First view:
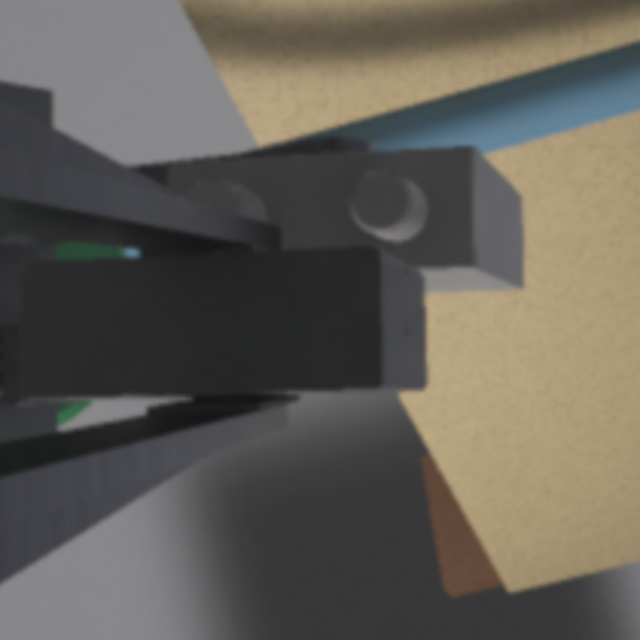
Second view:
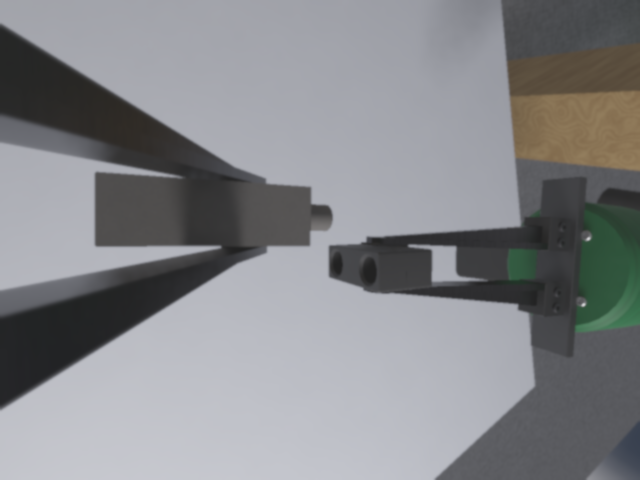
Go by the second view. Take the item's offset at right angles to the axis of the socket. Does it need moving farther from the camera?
Yes.
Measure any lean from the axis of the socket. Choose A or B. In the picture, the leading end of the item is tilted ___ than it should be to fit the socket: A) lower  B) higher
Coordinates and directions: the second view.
A
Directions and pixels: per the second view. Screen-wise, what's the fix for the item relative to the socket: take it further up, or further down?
Take it further down on the screen.
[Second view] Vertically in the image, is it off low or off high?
High
